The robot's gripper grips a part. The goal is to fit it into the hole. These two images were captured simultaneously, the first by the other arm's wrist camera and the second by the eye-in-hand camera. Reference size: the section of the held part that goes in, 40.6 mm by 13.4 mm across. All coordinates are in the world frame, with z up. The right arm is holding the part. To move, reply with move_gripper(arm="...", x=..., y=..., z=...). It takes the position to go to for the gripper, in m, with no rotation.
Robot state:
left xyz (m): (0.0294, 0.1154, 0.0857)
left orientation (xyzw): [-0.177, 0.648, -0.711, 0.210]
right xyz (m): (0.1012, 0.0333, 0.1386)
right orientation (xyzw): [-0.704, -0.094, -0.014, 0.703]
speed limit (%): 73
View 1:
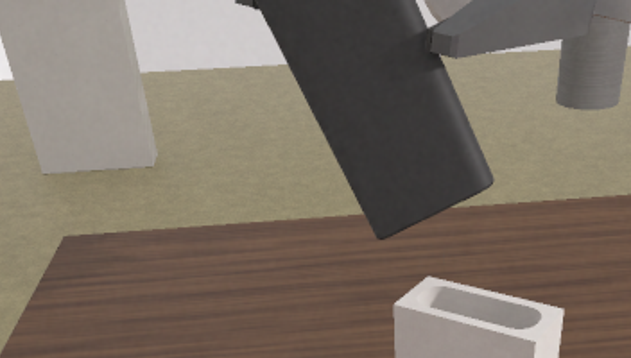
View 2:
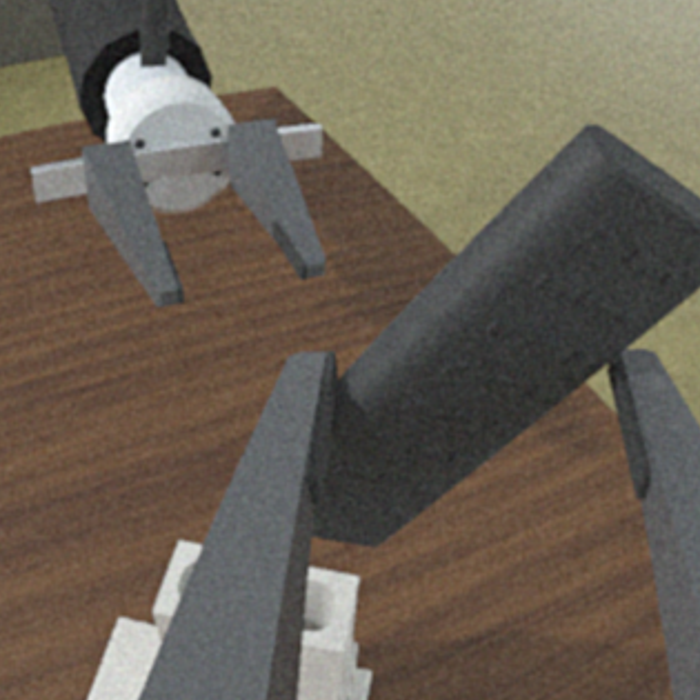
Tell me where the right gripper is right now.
(0.1012, 0.0333, 0.1386)
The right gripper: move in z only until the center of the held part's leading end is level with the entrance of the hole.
move_gripper(arm="right", x=0.1012, y=0.0333, z=0.1066)
